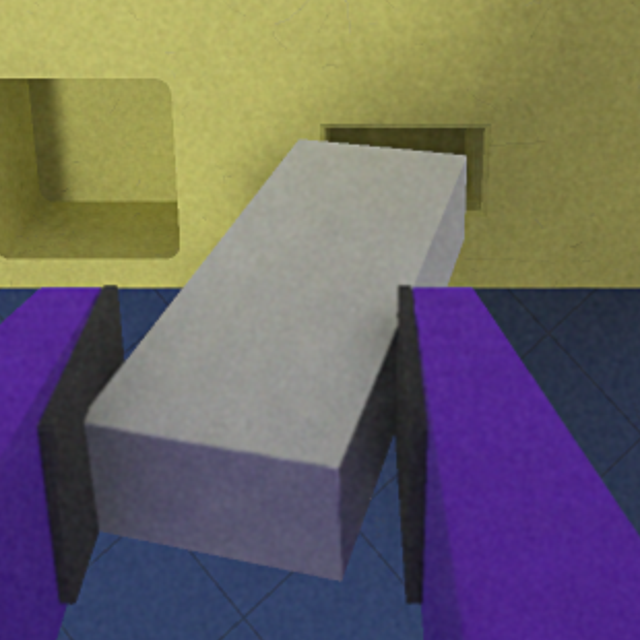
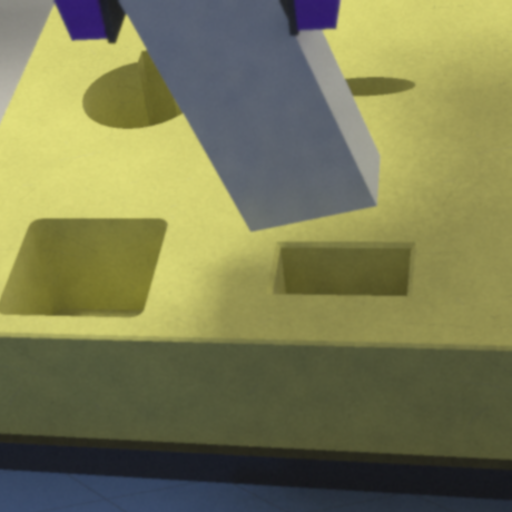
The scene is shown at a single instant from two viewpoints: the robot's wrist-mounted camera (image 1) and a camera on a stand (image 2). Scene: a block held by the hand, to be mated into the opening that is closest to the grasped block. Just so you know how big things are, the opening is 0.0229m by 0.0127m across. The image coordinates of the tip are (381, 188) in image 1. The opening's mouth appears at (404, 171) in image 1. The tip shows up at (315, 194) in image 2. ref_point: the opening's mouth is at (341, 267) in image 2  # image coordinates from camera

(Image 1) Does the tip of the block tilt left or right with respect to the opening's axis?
right
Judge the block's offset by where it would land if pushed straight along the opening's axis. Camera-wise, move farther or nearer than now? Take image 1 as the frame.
Farther
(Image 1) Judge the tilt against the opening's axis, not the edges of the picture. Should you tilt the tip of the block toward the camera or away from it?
away
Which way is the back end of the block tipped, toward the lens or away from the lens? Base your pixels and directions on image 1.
Away from the lens
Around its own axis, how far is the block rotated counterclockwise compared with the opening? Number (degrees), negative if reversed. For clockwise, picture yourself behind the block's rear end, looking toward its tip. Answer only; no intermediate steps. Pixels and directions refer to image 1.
0
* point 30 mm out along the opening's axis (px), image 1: (417, 255)
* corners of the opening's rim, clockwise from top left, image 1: (325, 129), (485, 129), (481, 212), (326, 212)
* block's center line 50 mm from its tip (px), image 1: (248, 430)
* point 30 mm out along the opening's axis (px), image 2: (329, 128)
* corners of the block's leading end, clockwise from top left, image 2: (258, 184), (380, 156), (377, 206), (250, 232)
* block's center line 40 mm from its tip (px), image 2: (224, 17)
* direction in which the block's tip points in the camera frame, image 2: [0.47, 0.65, 0.60]
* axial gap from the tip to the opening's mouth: 14.2 mm
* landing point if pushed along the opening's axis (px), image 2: (321, 258)
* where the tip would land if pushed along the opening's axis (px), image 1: (379, 154)
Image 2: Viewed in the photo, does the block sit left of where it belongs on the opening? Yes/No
Yes
